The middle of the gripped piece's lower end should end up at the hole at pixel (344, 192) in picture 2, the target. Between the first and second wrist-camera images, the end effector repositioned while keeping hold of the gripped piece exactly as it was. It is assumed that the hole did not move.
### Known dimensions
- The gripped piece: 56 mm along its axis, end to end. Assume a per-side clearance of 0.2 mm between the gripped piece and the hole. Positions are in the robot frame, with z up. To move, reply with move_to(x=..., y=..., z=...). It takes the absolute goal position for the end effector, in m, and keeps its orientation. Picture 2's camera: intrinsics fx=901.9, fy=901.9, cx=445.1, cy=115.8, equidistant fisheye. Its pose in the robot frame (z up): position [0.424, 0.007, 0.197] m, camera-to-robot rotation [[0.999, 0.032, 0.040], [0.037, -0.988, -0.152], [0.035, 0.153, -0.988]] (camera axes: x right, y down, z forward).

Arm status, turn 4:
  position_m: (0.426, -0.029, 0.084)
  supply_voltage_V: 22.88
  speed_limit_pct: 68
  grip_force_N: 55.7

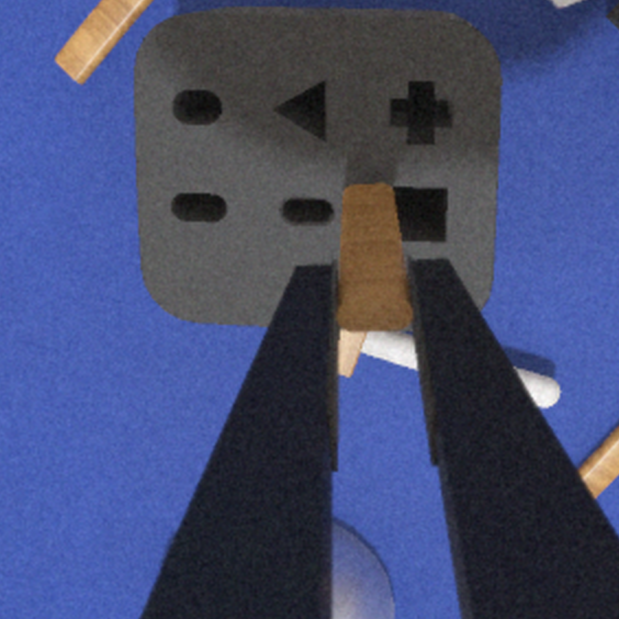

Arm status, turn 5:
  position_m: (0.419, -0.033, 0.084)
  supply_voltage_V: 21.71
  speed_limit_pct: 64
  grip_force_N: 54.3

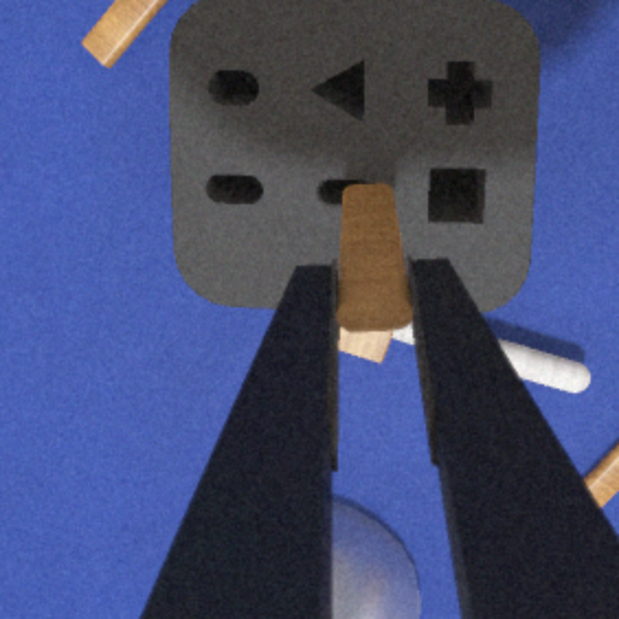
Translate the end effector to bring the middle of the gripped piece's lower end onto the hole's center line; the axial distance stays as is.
move_to(x=0.415, y=-0.033, z=0.084)
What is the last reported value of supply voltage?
21.71 V
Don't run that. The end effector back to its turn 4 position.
move_to(x=0.426, y=-0.029, z=0.084)
